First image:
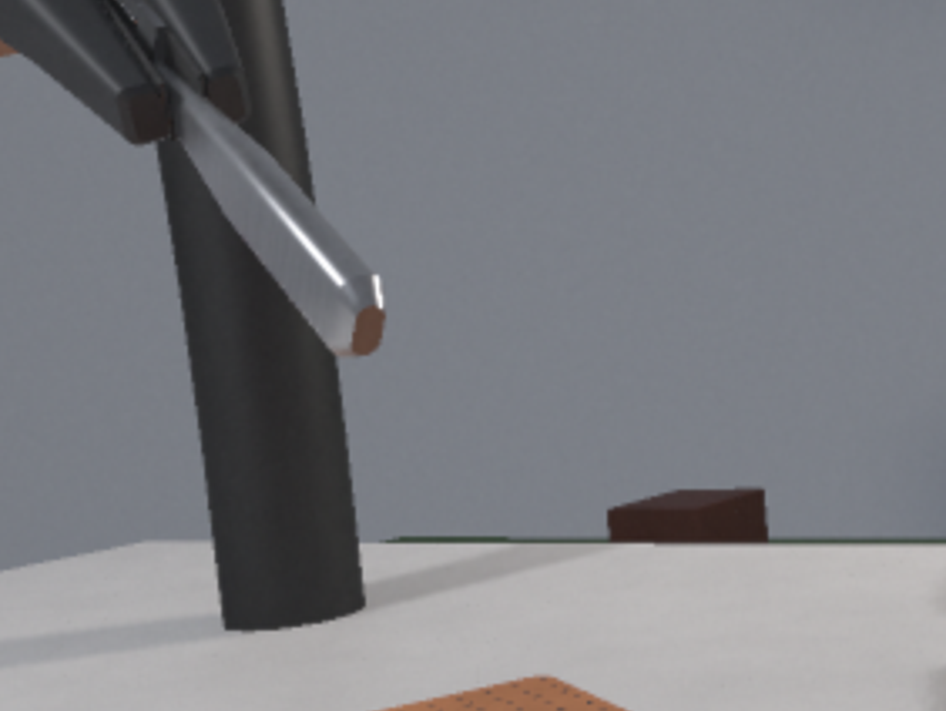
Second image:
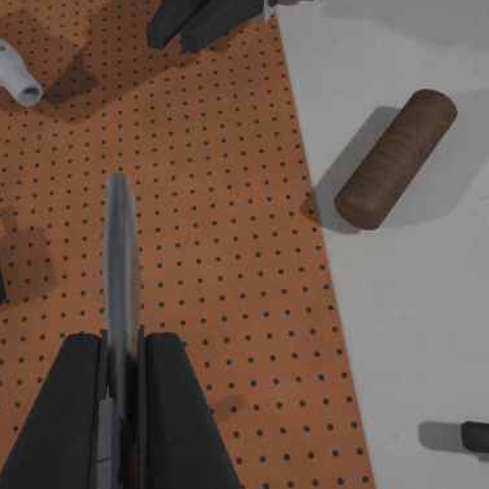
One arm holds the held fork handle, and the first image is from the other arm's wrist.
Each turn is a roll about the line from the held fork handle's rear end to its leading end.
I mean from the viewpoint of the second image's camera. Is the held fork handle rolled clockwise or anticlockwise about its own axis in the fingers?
Anticlockwise
